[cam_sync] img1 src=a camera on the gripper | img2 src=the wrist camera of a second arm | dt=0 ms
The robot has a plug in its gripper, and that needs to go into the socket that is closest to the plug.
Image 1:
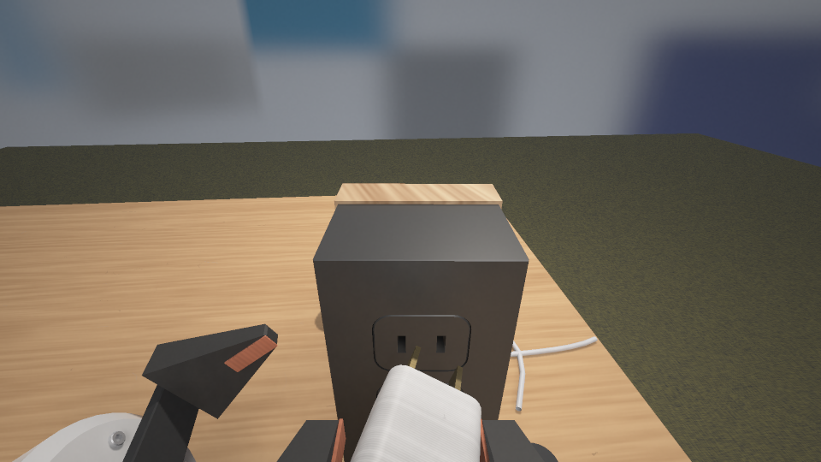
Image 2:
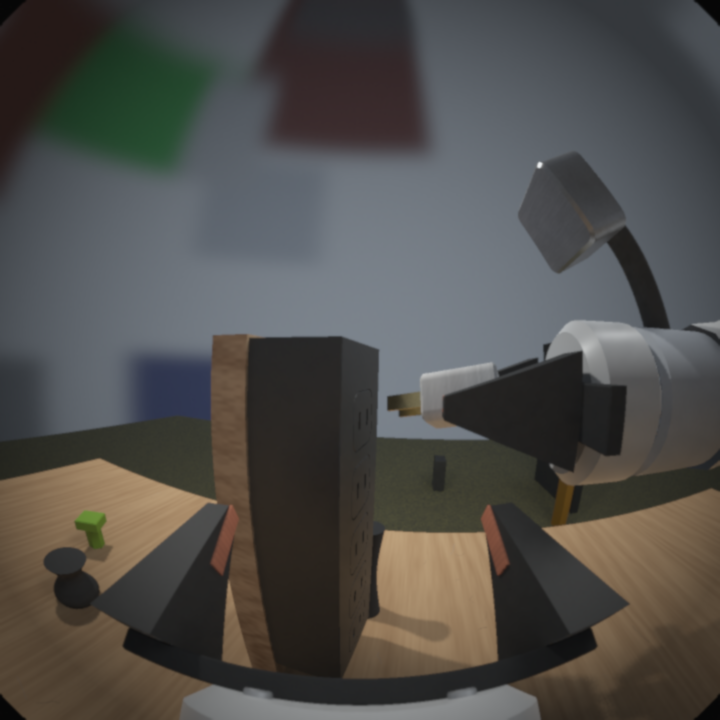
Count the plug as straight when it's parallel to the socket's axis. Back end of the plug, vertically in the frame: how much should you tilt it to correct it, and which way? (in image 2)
8.4°, down
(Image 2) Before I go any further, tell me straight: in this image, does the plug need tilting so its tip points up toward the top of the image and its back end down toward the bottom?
Yes
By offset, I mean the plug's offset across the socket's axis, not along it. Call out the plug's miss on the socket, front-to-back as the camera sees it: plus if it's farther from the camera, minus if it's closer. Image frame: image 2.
+2.7 mm
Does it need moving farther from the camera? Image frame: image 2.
No.
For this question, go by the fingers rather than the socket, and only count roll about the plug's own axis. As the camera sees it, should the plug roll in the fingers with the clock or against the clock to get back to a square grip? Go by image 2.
against the clock
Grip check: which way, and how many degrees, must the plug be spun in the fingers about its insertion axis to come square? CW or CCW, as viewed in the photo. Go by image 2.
CCW 21.4°
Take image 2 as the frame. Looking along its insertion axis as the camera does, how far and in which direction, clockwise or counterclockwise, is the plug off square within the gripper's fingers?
It's 21.4° clockwise off square in the fingers.
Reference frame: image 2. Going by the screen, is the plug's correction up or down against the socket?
The correction is down on the screen.
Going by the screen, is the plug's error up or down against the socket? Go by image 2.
The error is up on the screen.
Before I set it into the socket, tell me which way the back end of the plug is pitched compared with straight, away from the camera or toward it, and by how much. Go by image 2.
Toward the camera by 14.0°
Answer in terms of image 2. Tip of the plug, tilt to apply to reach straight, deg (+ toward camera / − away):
14.0°
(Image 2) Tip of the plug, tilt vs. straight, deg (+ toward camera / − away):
-14.0°
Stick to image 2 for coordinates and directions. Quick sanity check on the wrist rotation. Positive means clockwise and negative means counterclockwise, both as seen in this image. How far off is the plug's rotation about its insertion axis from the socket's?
20.2°
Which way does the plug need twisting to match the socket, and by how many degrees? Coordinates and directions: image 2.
Counterclockwise, 20.2°
